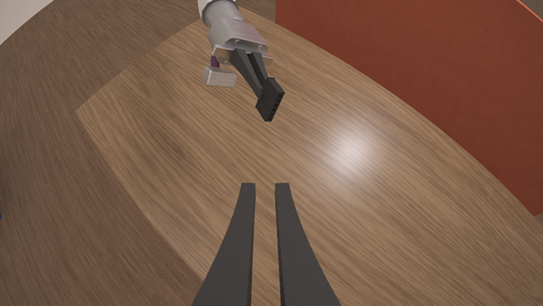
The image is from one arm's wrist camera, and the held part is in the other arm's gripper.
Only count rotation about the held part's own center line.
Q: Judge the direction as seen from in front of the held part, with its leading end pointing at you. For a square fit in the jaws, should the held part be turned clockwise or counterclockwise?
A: Clockwise

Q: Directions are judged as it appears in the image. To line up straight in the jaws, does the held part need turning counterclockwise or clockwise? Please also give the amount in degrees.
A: Clockwise, 5.8°

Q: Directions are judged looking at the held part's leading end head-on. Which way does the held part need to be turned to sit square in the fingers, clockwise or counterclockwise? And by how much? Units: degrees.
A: Clockwise, 5.8°
